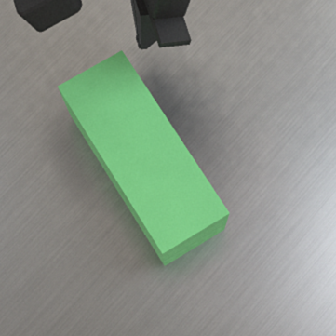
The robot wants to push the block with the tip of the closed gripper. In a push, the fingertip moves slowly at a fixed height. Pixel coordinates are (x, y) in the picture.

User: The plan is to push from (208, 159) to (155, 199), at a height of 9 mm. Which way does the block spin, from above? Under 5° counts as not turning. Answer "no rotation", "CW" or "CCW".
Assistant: CW

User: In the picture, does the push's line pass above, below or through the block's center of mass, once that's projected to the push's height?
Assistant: Below it

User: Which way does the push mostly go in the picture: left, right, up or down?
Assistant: left
